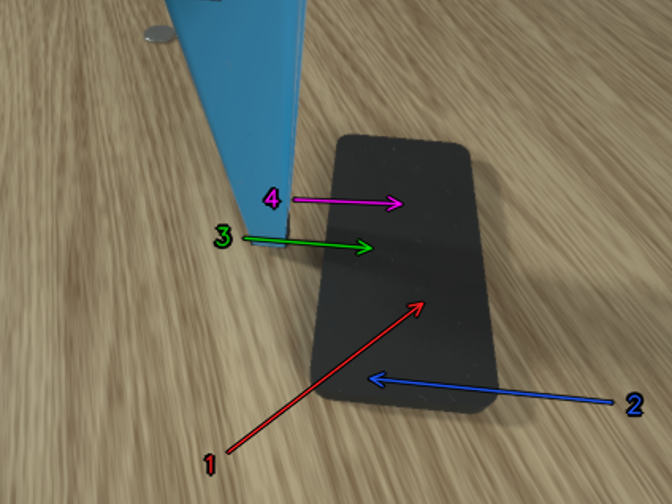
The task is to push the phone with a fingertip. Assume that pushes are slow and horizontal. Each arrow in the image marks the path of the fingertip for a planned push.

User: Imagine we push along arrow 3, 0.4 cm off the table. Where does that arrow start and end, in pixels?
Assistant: From (244, 238) to (370, 248)

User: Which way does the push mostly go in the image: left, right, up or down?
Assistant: right

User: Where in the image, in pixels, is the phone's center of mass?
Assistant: (401, 249)

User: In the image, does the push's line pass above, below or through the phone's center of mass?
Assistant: Through it

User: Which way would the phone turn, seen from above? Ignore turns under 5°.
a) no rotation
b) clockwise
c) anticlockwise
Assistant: a
